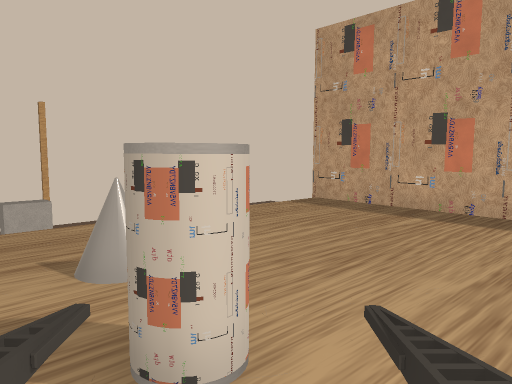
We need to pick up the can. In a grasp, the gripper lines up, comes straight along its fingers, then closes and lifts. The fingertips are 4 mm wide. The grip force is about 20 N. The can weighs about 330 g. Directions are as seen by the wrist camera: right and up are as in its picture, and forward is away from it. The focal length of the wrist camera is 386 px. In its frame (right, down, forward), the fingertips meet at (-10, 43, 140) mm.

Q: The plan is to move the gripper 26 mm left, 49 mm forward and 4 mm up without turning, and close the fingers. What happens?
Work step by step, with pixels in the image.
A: Open fingertips: (80, 270) and (281, 271)
Their height above the table: 60 mm
Way in: clear.
The fingers overlap it by 8 mm from their tips.
They only catch its edge, so the first finger pushes it aside.
Answer: A finger catches its edge, and pushes it aside.
